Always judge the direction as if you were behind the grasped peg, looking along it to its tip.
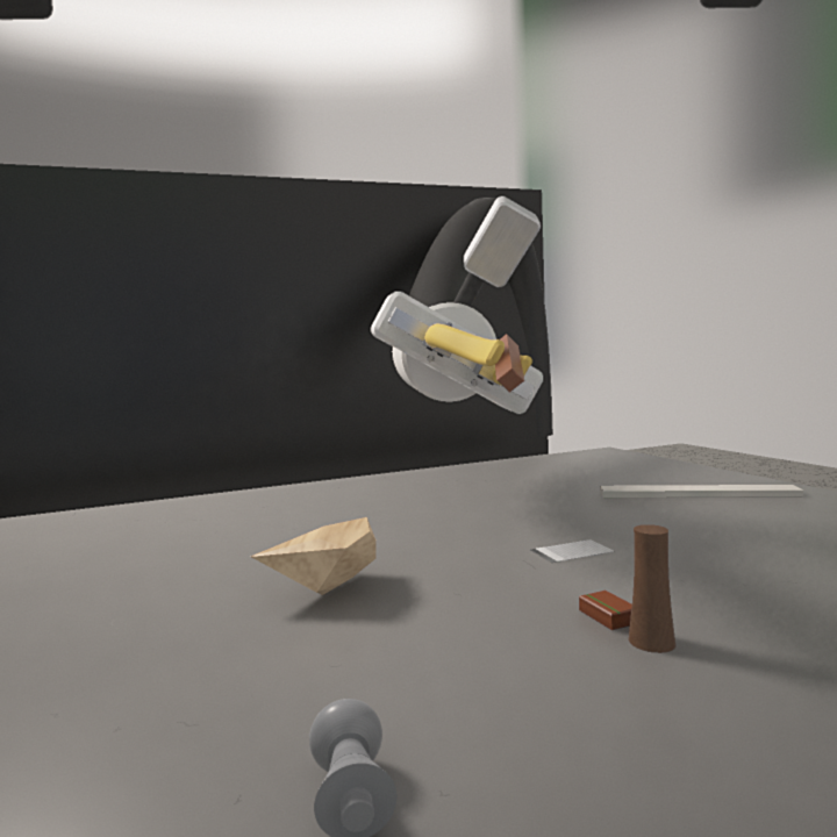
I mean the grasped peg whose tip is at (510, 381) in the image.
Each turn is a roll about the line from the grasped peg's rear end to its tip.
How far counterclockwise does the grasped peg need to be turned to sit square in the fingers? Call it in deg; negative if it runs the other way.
-15
